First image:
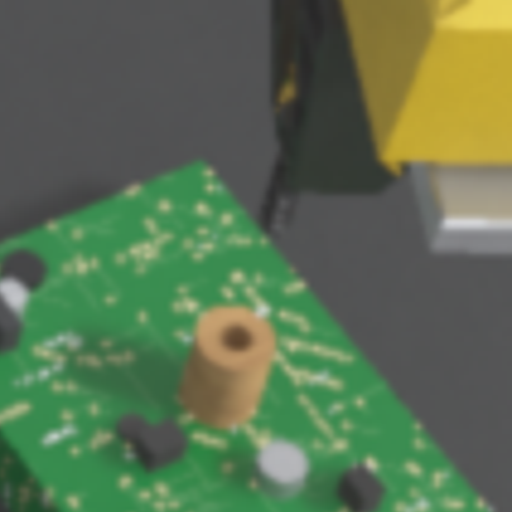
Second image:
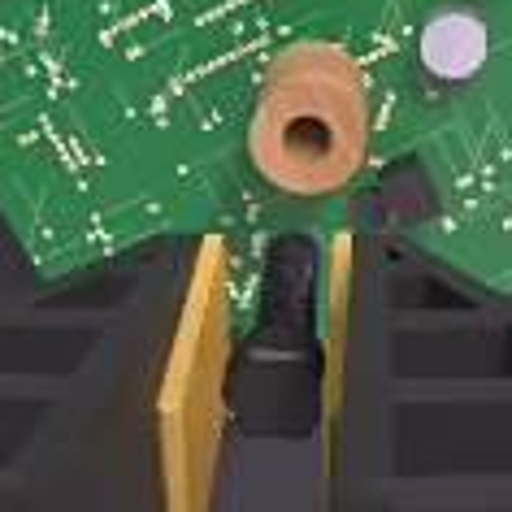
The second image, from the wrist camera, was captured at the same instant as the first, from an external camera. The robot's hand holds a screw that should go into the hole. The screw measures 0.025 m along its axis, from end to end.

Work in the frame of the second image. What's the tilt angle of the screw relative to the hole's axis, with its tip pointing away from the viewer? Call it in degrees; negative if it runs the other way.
0
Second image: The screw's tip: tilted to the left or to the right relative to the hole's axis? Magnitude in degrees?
0°
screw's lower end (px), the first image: (273, 223)
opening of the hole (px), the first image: (236, 337)
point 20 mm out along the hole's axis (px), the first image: (261, 257)
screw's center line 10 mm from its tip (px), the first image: (286, 180)
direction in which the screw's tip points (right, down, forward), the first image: [-0.07, 0.61, 0.79]
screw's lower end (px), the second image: (294, 253)
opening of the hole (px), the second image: (307, 139)
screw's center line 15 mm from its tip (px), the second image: (284, 335)
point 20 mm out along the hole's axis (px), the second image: (298, 217)
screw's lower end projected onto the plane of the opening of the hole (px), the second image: (307, 138)
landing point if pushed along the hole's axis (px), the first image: (237, 338)
